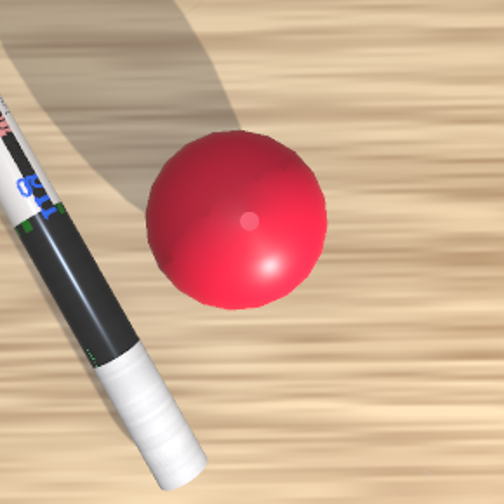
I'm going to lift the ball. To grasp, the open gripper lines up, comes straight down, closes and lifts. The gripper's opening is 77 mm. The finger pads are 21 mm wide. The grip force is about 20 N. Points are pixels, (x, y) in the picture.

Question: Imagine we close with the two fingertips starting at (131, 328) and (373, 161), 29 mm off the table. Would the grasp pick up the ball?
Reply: Yes.
